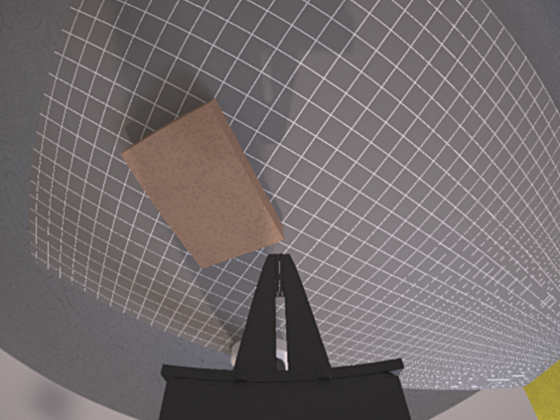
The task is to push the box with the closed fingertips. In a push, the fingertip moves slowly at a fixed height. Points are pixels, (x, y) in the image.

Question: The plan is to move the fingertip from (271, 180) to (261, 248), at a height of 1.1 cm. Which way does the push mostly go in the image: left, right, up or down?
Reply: down

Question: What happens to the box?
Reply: It slides, and turns clockwise by about 20° (seen from above).
